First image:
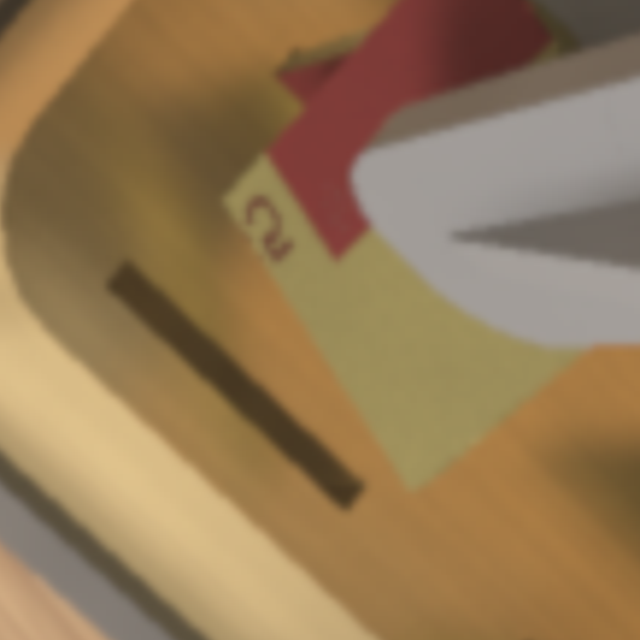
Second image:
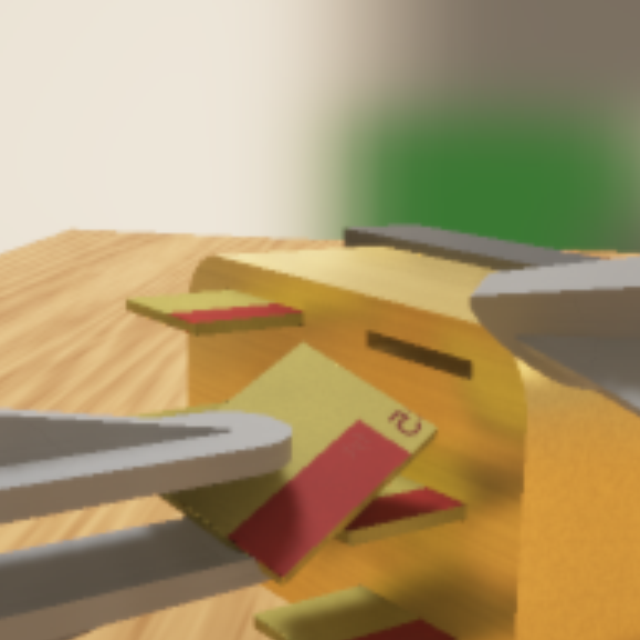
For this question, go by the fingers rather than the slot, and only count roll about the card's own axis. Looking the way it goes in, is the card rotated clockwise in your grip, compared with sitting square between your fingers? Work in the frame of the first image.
Yes
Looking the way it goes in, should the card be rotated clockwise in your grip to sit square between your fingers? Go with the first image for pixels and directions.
No
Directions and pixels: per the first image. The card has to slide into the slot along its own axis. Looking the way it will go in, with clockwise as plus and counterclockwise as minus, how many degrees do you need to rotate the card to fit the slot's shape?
-26.7°
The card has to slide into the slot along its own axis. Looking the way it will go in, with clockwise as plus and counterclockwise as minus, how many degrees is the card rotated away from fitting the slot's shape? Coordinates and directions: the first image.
+26.7°
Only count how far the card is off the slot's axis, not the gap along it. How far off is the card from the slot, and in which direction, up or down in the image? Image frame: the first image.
2.7 mm up
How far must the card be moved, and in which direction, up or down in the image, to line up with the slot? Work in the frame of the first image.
2.7 mm down
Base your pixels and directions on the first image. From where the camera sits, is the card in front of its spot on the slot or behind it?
behind
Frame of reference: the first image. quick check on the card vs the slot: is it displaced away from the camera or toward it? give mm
away from the camera, 3.2 mm
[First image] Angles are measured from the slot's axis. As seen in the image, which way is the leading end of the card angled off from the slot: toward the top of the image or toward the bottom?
bottom
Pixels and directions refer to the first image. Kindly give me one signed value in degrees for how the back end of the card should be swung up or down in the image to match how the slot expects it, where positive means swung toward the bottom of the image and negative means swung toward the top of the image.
+25.2°
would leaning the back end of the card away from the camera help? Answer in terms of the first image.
no
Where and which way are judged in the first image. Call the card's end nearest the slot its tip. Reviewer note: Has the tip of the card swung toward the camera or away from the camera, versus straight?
The tip has swung 9.6° toward the camera.
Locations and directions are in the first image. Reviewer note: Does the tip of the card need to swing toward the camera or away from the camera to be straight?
The tip needs to swing 9.6° away from the camera.
